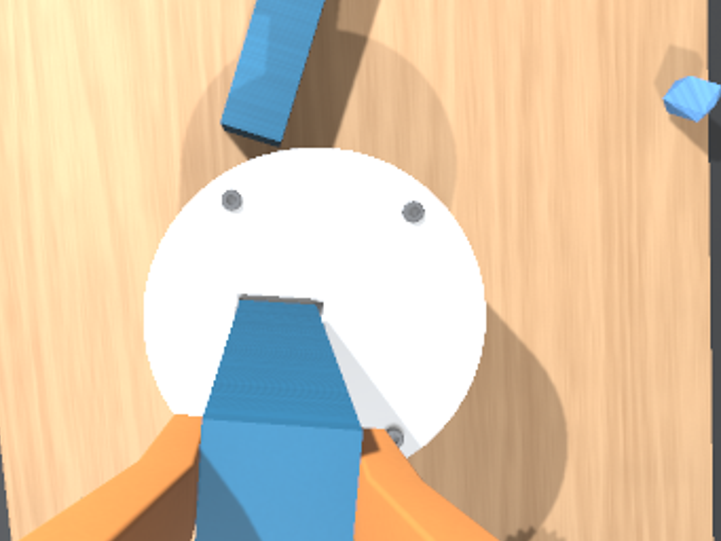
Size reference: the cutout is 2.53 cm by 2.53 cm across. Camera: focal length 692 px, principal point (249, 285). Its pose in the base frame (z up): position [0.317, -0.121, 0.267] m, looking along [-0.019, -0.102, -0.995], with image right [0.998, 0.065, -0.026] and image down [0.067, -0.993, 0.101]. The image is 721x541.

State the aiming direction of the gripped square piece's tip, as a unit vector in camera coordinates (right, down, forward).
[0.04, -0.13, 0.99]
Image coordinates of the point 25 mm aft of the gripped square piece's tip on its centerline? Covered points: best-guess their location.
(275, 360)
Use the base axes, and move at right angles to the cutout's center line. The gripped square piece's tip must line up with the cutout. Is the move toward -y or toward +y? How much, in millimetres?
1 mm -y
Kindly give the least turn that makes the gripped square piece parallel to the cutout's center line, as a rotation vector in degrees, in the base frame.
[-2, 0, 0]
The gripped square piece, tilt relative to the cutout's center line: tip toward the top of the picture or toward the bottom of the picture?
up
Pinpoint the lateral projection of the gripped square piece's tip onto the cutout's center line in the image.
(279, 344)
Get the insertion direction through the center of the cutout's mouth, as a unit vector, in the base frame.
[0.00, 0.00, -1.00]
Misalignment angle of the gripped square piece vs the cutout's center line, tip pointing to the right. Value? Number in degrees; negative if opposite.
1
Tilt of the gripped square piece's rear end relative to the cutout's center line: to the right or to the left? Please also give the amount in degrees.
1° left
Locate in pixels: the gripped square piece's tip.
(275, 339)
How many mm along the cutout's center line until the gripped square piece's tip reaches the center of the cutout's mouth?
Can't tell exactly from nearly end-on: about 0 to 13 mm. A look from the side would help.
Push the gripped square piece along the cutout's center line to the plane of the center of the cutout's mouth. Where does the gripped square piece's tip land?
(275, 336)
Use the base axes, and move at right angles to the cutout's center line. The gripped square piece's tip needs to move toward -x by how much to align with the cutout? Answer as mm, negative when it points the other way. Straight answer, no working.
-1
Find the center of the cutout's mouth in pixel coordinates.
(278, 341)
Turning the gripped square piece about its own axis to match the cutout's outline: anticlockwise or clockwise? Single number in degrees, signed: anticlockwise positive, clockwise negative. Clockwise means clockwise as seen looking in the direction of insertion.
0
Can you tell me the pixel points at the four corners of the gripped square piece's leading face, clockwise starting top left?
(239, 299), (316, 304), (310, 379), (235, 373)
